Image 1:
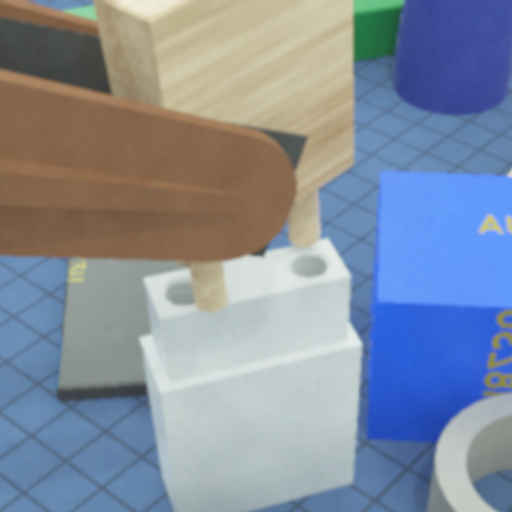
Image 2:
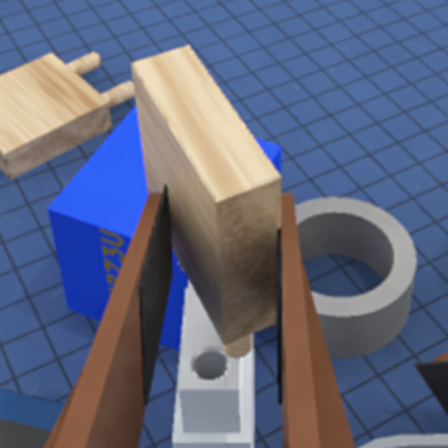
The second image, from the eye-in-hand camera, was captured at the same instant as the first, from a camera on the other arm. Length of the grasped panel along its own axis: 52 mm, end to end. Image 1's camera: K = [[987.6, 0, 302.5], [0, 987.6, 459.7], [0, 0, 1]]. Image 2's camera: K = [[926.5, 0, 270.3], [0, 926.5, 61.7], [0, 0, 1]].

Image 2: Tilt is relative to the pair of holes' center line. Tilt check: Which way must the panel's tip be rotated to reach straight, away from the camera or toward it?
The tip must be rotated 3.0° toward the camera.
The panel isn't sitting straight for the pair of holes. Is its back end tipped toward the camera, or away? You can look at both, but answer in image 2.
Toward
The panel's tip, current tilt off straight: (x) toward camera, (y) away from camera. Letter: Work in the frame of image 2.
y
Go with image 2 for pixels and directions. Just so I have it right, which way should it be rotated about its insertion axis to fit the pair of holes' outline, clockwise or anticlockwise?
Clockwise
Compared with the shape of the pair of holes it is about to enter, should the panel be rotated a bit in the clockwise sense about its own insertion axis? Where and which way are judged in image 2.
Yes
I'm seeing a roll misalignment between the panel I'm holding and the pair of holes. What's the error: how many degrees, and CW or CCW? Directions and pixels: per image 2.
26.8° CCW
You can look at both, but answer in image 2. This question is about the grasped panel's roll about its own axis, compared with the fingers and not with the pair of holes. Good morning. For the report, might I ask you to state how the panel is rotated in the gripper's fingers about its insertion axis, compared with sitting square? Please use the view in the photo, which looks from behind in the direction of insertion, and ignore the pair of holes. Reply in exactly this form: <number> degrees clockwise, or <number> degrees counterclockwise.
26.8 degrees counterclockwise
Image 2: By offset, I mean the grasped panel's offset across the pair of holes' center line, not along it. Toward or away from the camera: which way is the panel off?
Away from the camera
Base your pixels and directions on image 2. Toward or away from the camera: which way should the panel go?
Toward the camera
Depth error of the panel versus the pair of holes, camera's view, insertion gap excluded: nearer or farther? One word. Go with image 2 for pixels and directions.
farther
